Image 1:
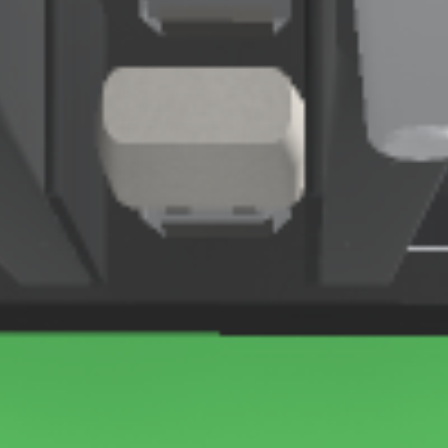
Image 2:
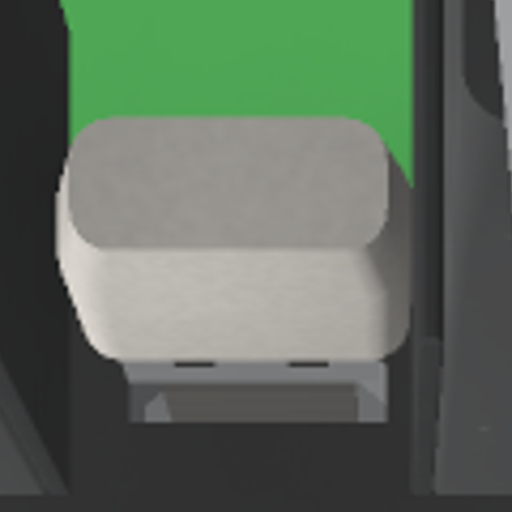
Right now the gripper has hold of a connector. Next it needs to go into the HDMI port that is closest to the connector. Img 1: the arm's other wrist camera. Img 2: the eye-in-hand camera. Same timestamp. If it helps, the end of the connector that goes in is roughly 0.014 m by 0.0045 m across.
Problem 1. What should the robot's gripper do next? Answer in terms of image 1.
It's lined up and straight, so push it straight in.
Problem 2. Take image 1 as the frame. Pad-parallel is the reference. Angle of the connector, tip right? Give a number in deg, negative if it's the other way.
0
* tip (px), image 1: (212, 198)
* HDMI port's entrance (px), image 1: (216, 210)
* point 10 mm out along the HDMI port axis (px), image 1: (212, 182)
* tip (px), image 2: (254, 343)
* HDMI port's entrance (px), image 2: (258, 377)
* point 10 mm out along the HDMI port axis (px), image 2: (248, 327)
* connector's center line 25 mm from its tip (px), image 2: (229, 195)
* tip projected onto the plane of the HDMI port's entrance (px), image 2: (260, 371)
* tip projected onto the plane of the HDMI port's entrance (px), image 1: (215, 214)
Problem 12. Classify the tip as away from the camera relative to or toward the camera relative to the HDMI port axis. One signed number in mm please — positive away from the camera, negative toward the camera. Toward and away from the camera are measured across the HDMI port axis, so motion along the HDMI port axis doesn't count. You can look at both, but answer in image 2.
0.3
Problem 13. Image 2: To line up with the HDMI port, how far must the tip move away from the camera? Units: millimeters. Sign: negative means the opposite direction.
-0.3
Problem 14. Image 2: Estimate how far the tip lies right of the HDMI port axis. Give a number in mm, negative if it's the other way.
0.2
